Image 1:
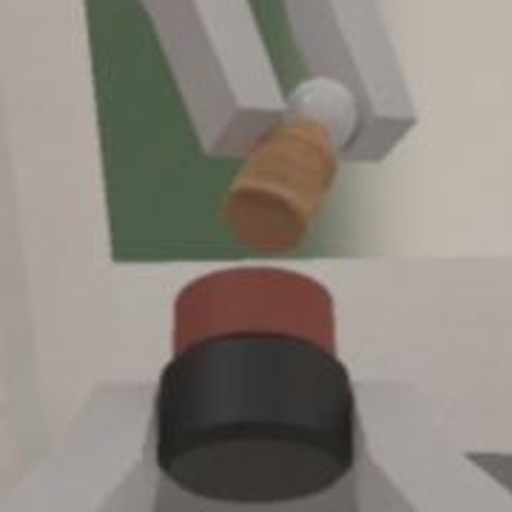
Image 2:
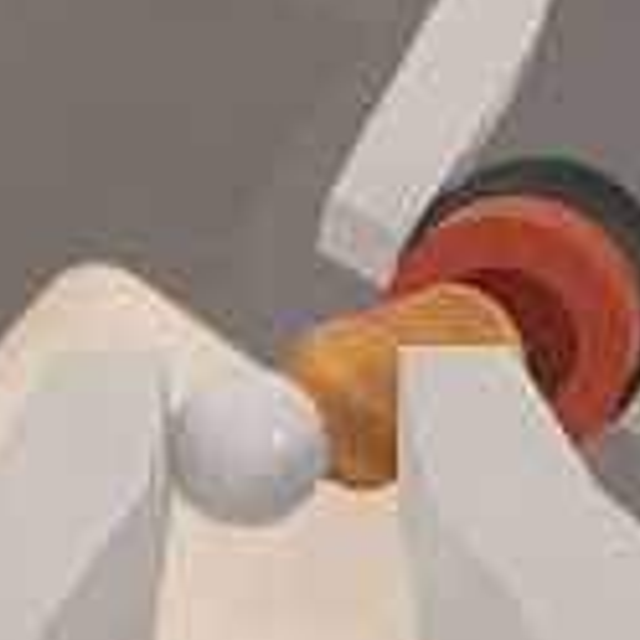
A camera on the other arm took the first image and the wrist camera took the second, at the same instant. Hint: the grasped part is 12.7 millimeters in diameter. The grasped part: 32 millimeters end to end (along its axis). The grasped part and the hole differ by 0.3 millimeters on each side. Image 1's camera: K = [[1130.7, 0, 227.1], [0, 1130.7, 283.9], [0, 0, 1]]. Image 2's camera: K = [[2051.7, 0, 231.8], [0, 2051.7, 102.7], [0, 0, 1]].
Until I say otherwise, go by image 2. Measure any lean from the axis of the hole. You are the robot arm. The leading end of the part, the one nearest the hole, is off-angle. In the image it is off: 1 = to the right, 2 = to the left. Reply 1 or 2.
1

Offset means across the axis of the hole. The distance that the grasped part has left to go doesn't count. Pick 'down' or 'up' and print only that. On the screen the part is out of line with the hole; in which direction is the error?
up

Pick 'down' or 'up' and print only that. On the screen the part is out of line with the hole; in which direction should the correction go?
down

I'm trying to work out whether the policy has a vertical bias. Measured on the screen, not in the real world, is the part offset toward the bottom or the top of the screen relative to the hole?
Top

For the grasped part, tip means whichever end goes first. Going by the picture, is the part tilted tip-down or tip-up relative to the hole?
tip-up

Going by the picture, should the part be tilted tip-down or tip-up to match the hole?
tip-down
